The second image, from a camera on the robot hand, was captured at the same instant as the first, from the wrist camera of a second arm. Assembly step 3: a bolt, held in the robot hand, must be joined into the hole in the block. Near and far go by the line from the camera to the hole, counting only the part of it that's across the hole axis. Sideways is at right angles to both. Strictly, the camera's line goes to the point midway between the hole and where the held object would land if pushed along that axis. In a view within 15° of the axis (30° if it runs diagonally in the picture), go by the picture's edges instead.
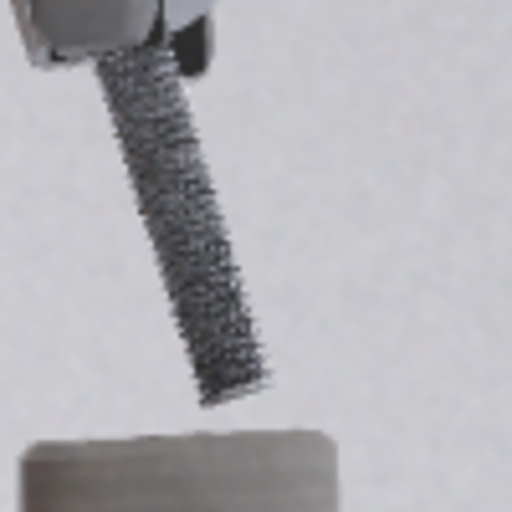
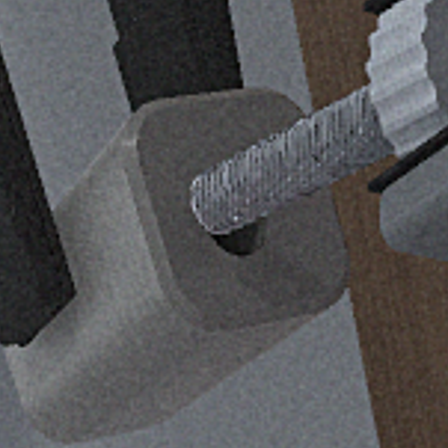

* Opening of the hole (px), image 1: (188, 434)
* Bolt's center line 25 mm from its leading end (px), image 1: (135, 64)
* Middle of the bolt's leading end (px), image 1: (238, 396)
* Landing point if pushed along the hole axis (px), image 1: (239, 432)
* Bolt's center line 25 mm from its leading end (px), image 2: (404, 107)

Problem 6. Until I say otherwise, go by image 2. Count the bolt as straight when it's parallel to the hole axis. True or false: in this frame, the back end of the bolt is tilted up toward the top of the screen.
False
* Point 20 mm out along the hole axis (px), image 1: (179, 155)
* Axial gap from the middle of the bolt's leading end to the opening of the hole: 3 mm

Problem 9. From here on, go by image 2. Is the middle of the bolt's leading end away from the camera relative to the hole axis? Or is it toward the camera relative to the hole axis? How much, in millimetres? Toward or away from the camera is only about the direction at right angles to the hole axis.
Toward, 3 mm

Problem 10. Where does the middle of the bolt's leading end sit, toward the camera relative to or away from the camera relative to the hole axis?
Toward
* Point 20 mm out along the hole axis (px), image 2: (334, 134)
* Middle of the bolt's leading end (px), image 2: (212, 204)
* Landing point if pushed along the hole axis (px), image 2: (201, 215)
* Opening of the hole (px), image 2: (237, 221)

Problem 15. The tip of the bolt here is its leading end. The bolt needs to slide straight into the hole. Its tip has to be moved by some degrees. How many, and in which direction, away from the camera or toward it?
11 degrees, away from the camera.

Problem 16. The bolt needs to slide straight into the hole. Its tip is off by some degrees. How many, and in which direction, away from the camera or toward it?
11 degrees, toward the camera.

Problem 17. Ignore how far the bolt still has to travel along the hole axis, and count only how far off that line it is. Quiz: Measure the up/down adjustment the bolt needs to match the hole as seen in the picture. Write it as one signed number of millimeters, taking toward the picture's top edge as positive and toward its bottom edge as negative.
-3 mm

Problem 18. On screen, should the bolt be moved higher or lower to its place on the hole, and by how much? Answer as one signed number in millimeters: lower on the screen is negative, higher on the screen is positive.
-3 mm

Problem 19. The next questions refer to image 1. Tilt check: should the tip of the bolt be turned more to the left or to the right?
left

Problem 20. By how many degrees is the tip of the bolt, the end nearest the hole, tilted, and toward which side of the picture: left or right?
15° to the right
